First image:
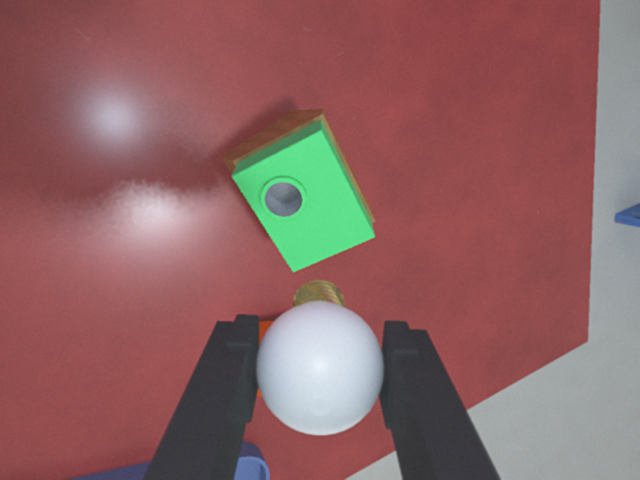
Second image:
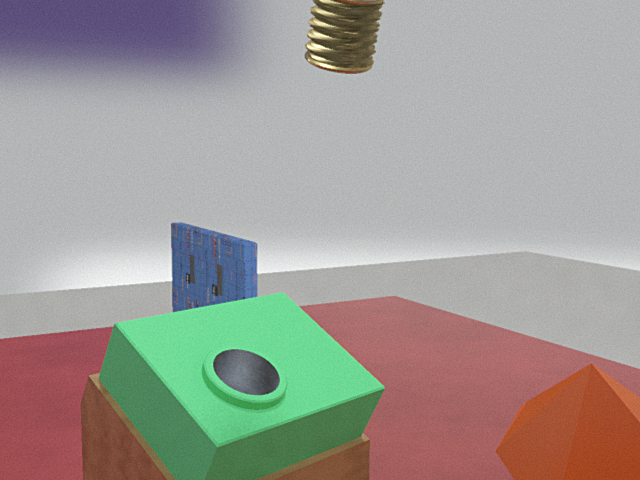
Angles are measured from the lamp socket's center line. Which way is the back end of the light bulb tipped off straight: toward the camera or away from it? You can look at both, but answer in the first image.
The back end is tipped toward the camera.
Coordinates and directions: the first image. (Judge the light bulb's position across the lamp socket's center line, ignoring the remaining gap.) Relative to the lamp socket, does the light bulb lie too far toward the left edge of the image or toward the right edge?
It lies too far toward the right edge.
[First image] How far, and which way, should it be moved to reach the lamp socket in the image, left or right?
16.7 mm left
